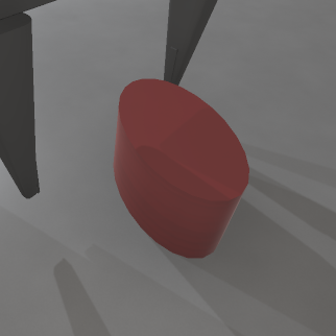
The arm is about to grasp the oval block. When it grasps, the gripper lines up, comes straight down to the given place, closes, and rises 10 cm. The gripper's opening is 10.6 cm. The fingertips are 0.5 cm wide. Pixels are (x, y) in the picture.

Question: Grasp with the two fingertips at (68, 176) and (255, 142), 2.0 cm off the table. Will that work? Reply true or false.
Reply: true
